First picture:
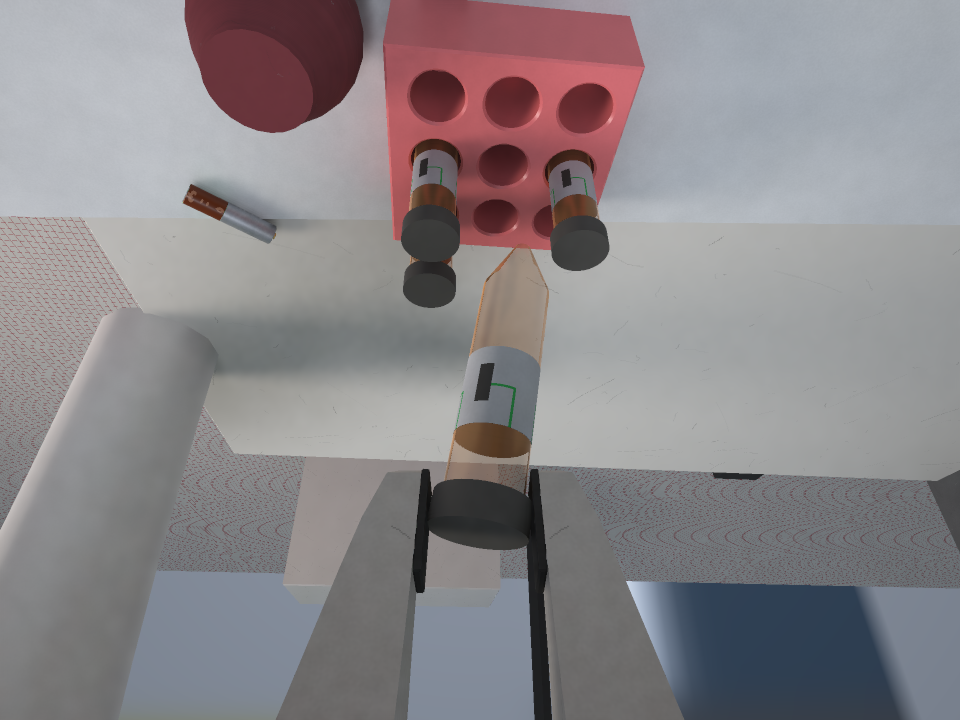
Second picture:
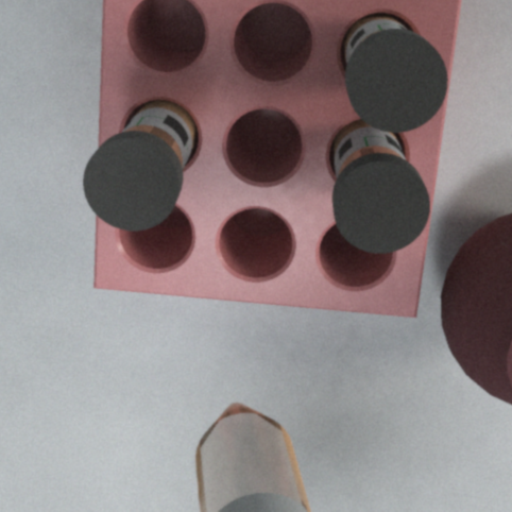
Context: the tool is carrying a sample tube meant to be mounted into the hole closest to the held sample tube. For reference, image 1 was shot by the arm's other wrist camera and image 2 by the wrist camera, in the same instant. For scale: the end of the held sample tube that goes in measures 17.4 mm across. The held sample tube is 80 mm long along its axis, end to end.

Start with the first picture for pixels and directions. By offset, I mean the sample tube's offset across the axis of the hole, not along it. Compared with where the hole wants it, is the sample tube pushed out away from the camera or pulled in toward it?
Pulled in

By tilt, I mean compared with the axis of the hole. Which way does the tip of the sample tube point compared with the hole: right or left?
Right

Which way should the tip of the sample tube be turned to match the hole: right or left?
Left

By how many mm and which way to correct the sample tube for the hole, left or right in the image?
0.7 mm left

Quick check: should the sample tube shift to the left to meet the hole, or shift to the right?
It should shift to the left.

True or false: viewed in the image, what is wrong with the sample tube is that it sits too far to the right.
True
